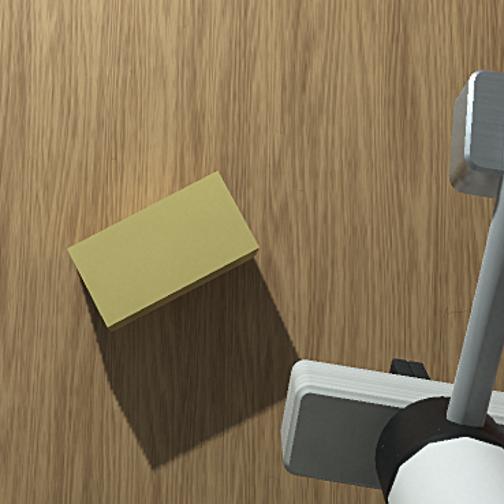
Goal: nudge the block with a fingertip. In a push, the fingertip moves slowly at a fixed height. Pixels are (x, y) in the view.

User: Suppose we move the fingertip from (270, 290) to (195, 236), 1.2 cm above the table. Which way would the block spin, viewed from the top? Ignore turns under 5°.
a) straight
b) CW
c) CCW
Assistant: c
